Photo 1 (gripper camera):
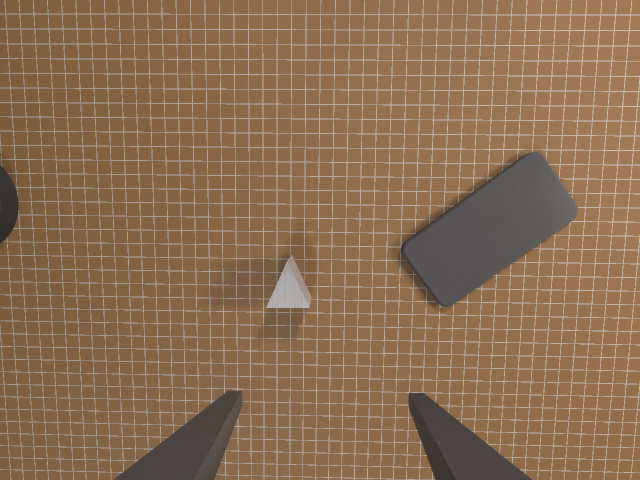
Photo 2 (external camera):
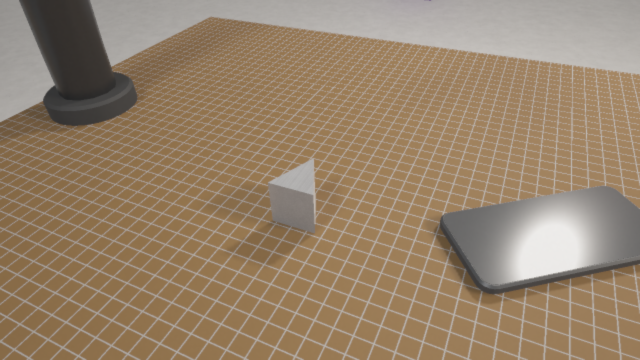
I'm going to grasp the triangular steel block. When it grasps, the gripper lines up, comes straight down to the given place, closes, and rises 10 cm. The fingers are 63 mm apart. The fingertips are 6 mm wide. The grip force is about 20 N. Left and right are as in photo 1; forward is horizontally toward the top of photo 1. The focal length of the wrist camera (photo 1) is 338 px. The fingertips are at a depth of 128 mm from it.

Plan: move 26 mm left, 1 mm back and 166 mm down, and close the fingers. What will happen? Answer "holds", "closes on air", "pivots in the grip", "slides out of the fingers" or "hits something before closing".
holds

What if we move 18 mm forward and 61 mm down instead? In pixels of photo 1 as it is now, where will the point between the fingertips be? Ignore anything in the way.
(325, 306)

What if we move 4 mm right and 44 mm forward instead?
(337, 283)
